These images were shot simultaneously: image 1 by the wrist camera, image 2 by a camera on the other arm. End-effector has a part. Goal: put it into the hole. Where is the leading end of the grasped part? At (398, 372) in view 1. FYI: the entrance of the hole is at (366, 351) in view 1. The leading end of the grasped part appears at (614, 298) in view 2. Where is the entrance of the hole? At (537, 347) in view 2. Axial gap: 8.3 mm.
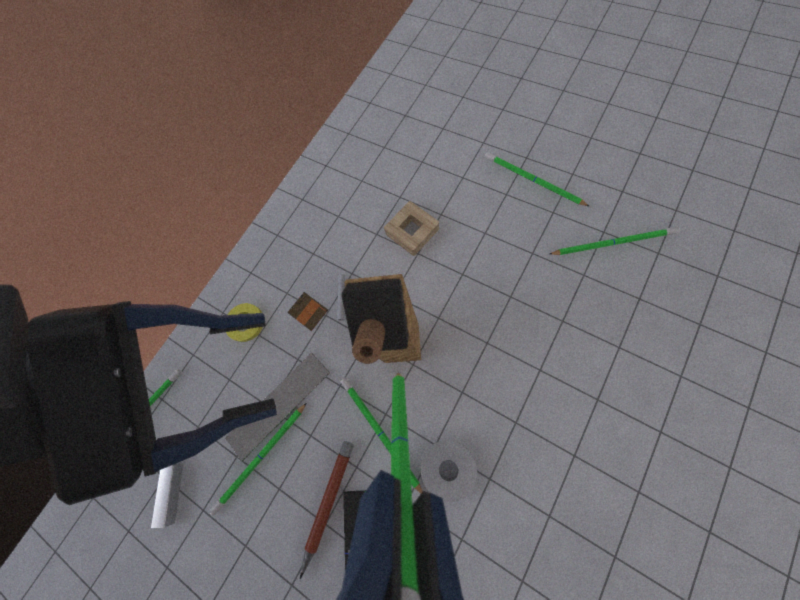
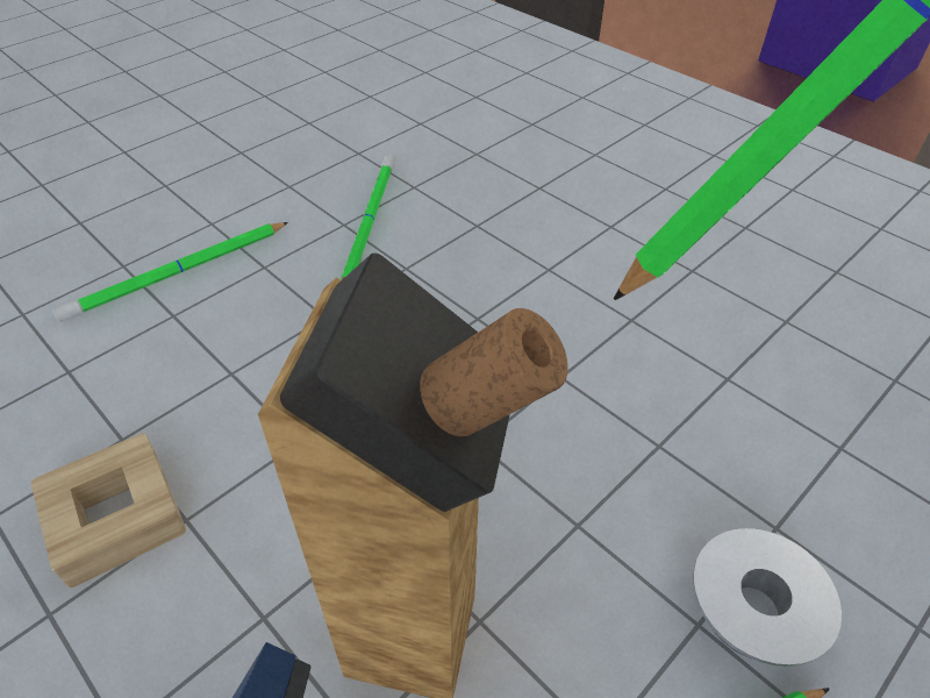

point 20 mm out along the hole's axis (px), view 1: (361, 371)
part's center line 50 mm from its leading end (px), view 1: (399, 418)
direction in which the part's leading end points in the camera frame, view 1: [-0.01, -0.19, 0.98]
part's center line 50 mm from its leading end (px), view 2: (804, 109)
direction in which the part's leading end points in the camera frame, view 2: [-0.49, 0.59, 0.64]
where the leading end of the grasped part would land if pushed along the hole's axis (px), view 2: (585, 316)
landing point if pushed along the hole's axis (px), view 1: (399, 364)

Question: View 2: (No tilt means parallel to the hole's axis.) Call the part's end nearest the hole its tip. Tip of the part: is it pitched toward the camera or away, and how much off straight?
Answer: Away, 2°

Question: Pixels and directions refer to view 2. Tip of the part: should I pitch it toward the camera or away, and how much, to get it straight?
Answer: Toward, 2°

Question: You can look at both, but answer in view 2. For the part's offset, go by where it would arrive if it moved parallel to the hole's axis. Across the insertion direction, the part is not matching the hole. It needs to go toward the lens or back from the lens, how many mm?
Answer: Toward the lens, 22 mm.

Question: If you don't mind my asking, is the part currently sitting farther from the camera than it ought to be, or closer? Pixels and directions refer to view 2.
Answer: farther

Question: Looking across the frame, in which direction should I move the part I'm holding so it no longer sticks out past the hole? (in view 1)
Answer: To the left.
